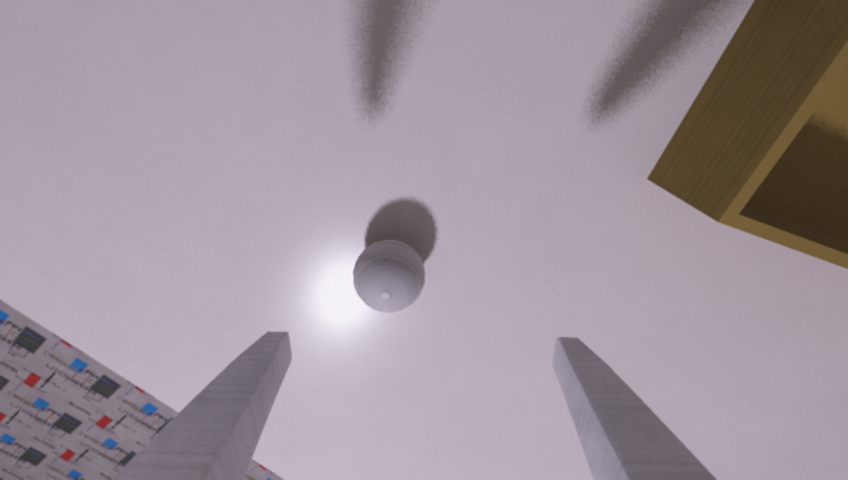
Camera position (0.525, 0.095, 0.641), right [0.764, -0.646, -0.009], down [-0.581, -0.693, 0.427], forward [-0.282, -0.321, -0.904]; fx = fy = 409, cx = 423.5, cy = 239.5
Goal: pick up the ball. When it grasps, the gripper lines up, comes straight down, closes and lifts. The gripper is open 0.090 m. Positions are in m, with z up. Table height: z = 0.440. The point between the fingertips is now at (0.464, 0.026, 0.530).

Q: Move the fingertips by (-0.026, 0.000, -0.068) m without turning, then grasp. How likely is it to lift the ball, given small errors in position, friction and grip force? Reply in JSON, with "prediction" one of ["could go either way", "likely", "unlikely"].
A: {"prediction": "likely"}

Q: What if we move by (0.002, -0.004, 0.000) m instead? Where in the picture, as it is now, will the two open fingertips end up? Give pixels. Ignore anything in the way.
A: (303, 348) and (565, 353)

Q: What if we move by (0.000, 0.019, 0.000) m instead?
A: (247, 309) and (523, 314)

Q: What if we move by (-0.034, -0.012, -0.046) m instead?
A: (290, 332) and (479, 335)

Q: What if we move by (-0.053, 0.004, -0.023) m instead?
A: (216, 366) and (427, 370)
